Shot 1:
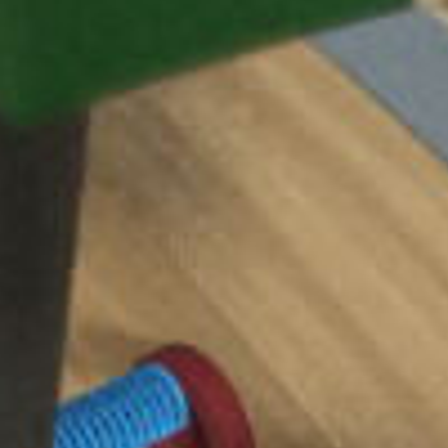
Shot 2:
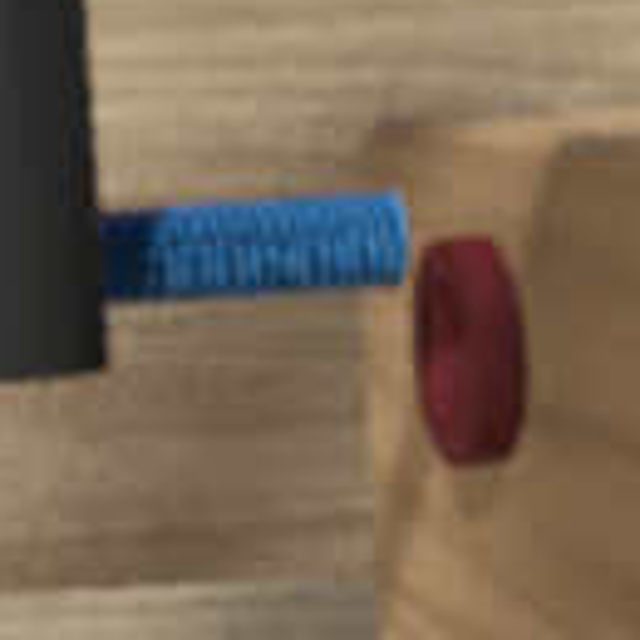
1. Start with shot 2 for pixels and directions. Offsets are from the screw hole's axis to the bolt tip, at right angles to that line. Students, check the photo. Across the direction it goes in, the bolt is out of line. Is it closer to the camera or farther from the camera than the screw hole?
Closer
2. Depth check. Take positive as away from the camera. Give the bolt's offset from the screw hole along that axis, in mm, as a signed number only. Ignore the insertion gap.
-1.2
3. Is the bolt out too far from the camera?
No
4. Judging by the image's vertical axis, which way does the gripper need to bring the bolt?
Down
